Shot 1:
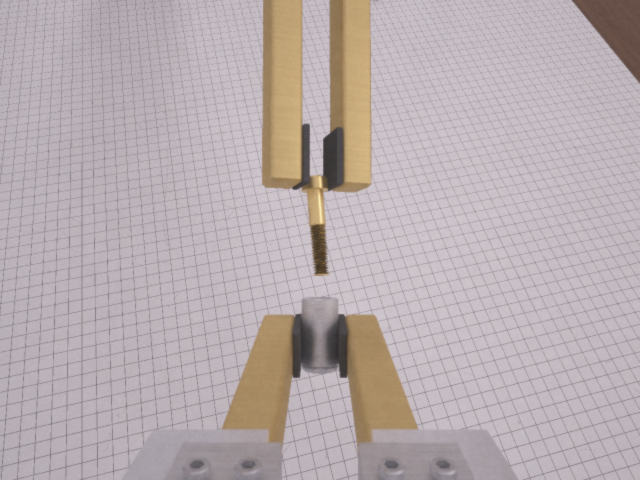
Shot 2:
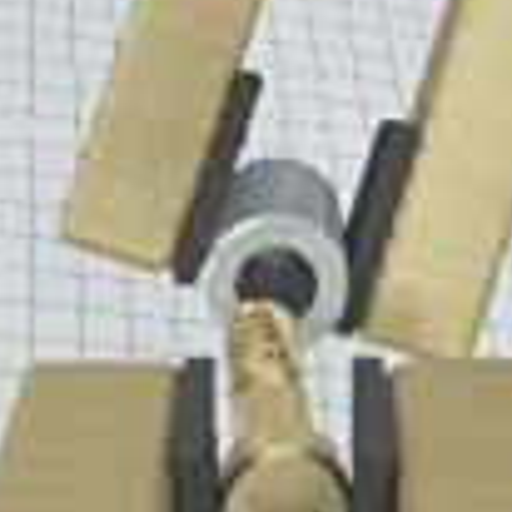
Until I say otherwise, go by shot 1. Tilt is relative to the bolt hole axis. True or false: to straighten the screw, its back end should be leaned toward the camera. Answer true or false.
true

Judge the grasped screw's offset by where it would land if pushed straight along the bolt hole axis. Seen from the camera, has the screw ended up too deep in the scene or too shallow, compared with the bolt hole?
Too deep

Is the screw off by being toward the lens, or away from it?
Away from the lens, 2.2 mm.

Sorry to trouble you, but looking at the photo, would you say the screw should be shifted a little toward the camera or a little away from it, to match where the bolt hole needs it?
toward

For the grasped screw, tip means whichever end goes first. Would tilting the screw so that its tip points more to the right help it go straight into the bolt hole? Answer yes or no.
no
